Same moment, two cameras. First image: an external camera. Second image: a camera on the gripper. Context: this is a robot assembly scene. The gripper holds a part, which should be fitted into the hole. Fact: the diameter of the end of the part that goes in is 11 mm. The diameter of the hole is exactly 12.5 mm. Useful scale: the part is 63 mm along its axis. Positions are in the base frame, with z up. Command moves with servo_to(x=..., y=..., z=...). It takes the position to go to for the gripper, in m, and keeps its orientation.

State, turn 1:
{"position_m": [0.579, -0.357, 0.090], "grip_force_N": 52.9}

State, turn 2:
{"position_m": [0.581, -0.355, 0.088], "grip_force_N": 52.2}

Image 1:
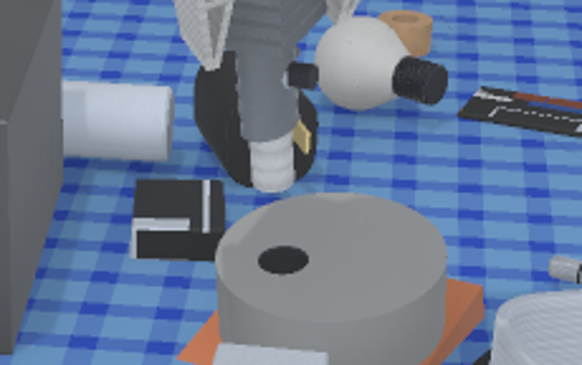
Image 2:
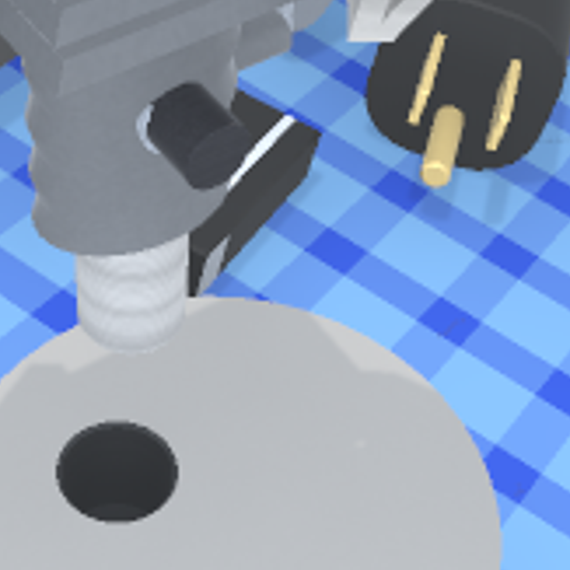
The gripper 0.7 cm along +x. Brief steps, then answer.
Now at [0.581, -0.355, 0.088]
Move by [0.007, 0.000, 0.000]
x: 0.581 + 0.007 = 0.588
y: -0.355 + 0.000 = -0.355
z: 0.088 + 0.000 = 0.088
Final answer: servo_to(x=0.588, y=-0.355, z=0.088)
